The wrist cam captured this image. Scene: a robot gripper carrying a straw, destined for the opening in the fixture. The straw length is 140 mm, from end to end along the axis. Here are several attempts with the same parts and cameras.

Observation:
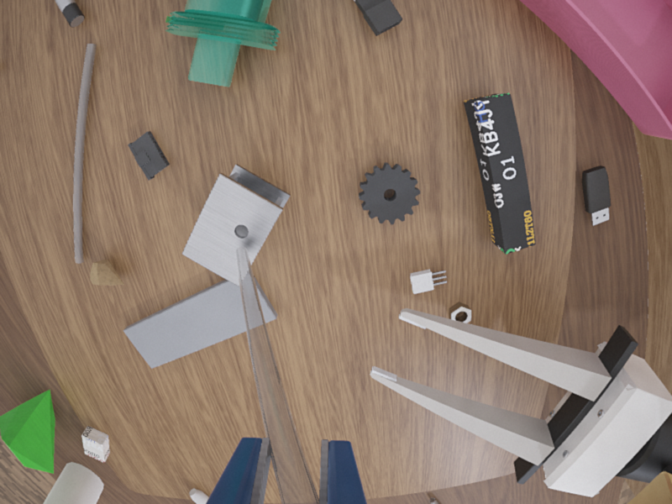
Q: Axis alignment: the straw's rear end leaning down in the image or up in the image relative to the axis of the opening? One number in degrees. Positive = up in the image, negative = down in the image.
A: 2.6
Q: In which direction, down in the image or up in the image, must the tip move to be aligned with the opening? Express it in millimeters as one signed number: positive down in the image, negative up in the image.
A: -8.6
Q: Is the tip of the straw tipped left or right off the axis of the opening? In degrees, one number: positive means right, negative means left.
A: -16.6
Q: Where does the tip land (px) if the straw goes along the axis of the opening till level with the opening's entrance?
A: (244, 248)
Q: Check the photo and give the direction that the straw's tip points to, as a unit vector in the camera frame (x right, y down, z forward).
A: [-0.29, -0.30, 0.91]

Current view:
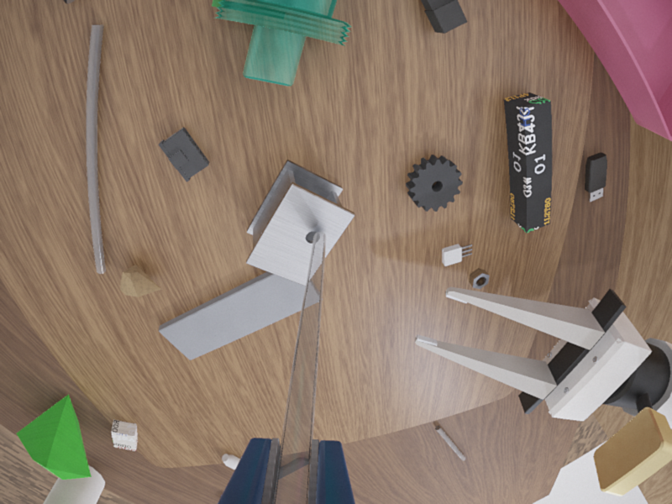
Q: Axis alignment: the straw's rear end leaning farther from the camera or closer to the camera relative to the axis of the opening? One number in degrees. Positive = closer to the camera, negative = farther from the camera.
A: 15.1
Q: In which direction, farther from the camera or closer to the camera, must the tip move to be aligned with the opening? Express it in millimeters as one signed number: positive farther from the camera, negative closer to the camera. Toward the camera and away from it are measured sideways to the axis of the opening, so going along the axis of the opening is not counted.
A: 0.8
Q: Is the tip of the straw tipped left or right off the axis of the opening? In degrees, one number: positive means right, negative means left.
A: 7.5
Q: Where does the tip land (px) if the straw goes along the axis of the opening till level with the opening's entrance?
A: (319, 234)
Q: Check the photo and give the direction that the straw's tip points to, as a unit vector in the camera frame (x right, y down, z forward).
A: [0.00, -0.36, 0.93]

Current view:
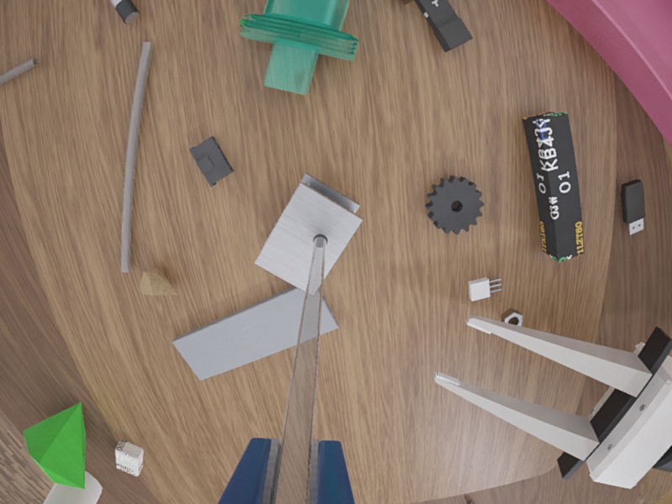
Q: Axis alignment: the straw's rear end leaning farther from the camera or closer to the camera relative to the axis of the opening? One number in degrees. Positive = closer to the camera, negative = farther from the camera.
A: 0.0
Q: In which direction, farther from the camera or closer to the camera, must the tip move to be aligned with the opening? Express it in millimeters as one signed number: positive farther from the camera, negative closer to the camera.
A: -0.3
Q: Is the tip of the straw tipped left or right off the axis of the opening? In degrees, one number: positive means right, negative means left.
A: 0.0
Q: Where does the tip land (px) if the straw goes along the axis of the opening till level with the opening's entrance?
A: (320, 241)
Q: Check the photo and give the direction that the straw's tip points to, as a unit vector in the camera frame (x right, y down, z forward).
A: [0.00, -0.34, 0.94]

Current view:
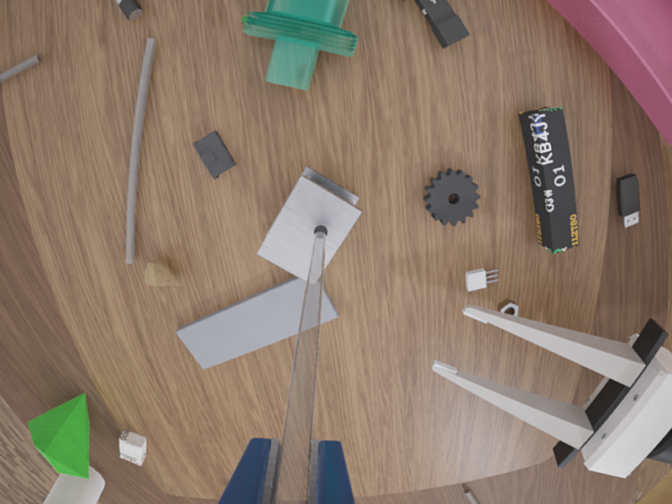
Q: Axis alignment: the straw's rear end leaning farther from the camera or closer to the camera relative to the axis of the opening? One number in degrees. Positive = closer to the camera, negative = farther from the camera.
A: 0.0
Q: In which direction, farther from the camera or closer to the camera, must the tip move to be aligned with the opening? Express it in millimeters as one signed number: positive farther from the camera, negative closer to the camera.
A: 0.0
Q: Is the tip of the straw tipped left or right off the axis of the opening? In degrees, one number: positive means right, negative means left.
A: 0.0
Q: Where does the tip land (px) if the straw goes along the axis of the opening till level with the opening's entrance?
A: (320, 232)
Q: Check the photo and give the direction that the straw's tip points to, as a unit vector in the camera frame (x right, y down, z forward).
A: [0.00, -0.36, 0.93]
